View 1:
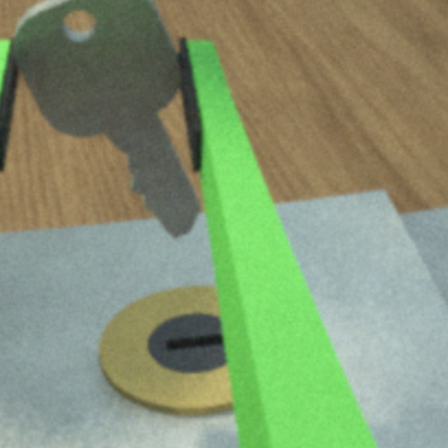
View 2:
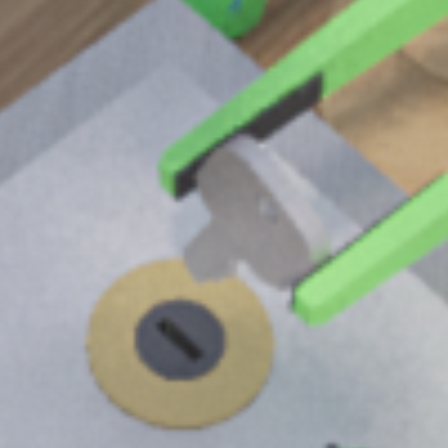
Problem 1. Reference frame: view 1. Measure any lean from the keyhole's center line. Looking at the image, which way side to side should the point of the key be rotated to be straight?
Left
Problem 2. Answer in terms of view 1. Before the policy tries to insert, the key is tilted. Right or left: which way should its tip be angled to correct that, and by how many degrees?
Left, 19 degrees
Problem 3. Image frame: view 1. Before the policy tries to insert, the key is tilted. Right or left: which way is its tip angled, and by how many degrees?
Right, 19 degrees
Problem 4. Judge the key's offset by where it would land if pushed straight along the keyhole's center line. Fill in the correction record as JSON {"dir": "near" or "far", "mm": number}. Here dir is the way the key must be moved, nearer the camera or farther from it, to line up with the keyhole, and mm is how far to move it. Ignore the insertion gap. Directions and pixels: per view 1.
{"dir": "far", "mm": 1}
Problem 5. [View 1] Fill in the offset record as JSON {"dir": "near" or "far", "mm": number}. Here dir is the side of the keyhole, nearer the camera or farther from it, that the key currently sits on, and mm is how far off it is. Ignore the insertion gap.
{"dir": "near", "mm": 1}
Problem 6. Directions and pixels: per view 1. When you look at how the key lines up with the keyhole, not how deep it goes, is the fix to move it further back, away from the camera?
Yes
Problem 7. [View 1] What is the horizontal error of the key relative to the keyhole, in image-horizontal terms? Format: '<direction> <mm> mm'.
left 1 mm
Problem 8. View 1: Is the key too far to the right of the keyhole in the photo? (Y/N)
N
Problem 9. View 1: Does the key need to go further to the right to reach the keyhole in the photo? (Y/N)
Y
